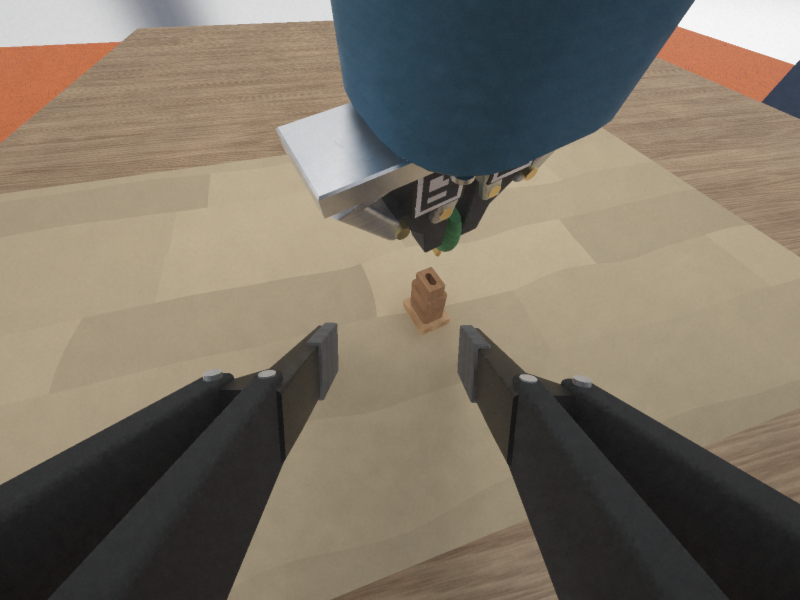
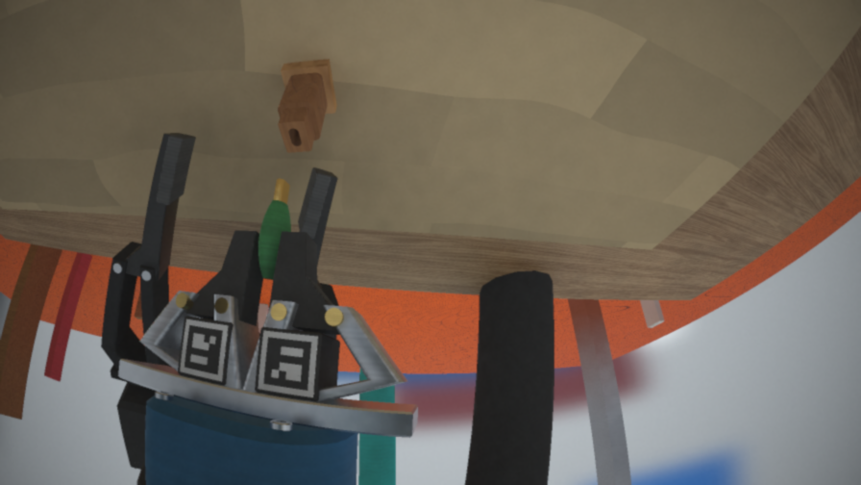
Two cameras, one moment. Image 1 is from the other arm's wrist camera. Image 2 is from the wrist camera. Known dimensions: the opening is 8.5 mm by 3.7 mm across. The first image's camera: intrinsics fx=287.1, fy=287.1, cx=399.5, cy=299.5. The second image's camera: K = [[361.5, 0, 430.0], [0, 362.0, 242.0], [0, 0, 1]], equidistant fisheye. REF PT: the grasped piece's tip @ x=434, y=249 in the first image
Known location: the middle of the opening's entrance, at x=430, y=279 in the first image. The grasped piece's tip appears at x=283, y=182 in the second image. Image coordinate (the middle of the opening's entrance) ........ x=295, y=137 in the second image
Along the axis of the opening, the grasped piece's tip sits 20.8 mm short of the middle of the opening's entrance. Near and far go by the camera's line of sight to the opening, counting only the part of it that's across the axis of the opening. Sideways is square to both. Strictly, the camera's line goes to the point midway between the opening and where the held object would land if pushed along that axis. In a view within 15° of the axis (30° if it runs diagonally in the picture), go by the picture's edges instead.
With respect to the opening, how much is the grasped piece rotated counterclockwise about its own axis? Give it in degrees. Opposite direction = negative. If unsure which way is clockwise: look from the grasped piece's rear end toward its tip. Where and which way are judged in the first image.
0.7

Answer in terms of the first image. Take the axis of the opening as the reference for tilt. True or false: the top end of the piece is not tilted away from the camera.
True

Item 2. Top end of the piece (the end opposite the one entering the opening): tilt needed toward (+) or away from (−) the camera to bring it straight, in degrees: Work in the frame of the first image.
-20.2°

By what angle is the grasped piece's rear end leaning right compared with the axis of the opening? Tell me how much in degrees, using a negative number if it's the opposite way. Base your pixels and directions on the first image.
8.4

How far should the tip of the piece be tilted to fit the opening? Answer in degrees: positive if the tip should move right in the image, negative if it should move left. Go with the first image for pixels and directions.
+8.4°

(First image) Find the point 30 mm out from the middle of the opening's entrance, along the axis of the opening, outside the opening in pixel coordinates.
x=437, y=233

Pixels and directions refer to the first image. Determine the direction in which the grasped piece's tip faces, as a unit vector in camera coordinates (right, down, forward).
[-0.09, 0.25, 0.96]

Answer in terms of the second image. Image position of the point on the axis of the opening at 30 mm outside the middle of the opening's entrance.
x=277, y=206

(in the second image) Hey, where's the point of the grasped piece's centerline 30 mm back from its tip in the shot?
x=271, y=279

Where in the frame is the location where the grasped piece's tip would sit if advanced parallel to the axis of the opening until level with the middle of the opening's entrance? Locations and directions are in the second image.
x=295, y=137

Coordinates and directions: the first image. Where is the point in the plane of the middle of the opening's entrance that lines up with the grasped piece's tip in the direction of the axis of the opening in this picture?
x=430, y=279
